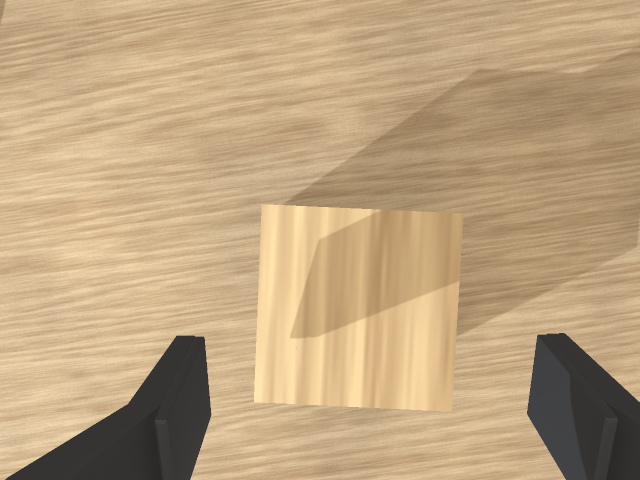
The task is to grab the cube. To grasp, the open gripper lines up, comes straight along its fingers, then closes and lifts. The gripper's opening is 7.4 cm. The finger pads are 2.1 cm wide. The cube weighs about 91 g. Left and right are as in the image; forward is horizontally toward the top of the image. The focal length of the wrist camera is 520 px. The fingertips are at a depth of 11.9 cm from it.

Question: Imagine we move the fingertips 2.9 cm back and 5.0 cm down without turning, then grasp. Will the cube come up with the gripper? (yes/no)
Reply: no
